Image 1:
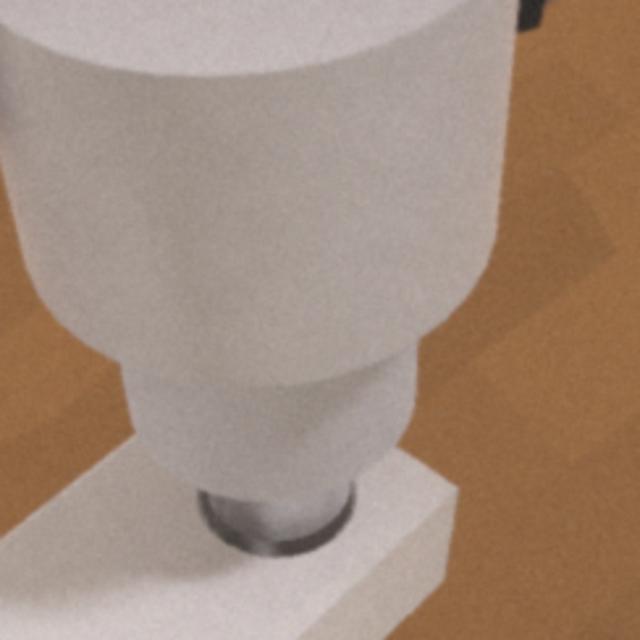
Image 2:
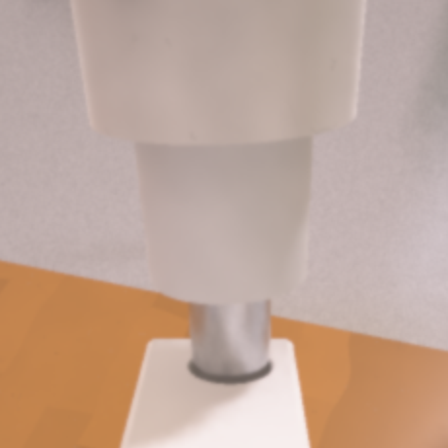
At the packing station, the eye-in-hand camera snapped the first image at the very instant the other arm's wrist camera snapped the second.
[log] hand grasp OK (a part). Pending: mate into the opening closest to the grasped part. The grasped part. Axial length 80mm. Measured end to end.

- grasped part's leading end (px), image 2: [231, 358]
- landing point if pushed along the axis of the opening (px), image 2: [231, 364]
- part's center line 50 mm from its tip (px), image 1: [255, 177]
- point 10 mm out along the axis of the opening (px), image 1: [276, 442]
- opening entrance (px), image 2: [230, 365]
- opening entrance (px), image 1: [276, 493]
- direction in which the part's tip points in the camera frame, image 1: [0.06, 0.60, 0.79]
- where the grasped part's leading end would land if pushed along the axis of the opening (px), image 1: [278, 492]
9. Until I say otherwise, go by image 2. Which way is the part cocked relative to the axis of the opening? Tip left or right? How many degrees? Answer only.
right, 2°
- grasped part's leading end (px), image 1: [278, 485]
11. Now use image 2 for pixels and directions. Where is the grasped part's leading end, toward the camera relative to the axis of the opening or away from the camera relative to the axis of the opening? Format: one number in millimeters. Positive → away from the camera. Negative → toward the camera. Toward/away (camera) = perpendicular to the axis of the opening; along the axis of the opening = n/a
0.3
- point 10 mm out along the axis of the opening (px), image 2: [230, 321]
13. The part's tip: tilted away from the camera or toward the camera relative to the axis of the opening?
away
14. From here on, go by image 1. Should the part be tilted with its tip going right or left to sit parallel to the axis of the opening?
left
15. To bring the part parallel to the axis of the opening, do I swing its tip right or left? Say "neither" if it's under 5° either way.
neither
